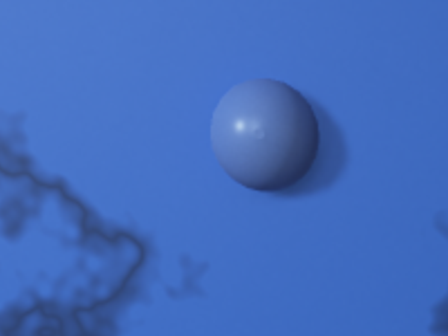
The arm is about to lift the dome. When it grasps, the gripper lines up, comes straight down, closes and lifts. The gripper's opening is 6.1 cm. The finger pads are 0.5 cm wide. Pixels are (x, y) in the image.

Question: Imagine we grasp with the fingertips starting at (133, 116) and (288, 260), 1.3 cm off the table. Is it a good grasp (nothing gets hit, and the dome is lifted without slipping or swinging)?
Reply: No.
